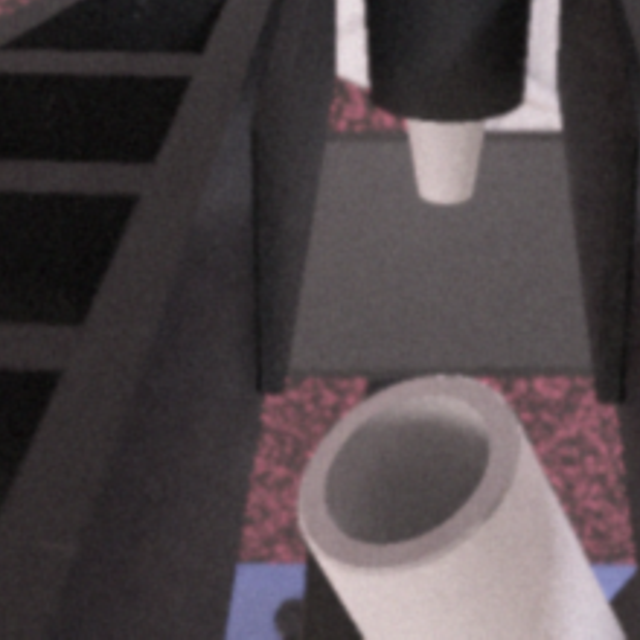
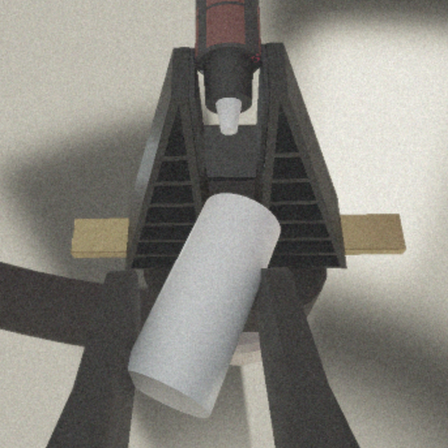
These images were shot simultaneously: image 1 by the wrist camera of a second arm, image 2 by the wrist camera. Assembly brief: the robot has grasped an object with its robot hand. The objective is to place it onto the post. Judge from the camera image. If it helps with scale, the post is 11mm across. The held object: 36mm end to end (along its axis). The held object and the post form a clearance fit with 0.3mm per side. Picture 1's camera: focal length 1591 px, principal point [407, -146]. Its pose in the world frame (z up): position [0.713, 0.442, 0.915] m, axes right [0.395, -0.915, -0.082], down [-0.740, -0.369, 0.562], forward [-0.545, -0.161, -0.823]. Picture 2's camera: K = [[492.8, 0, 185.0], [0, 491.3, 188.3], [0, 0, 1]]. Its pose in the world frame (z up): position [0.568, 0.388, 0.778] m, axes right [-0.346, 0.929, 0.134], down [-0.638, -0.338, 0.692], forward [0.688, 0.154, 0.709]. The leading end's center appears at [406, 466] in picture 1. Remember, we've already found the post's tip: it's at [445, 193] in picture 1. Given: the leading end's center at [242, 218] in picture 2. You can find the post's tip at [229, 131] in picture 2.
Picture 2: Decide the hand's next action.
Tilt the object's tail end 21° to the right and 17° away from the viewer, pivoting on its leading end. Shift the object 0.2 cm to the left and 0.1 cm toward the viewer. Then push it straight on.
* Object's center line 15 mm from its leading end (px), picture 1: [486, 612]
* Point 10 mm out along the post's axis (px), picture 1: [443, 339]
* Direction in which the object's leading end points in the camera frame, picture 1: [-0.37, -0.83, -0.42]
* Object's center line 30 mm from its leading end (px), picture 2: [179, 360]
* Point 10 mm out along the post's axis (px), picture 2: [229, 176]
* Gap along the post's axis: 1.8 cm
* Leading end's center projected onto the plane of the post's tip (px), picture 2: [240, 133]
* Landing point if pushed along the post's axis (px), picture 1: [408, 198]
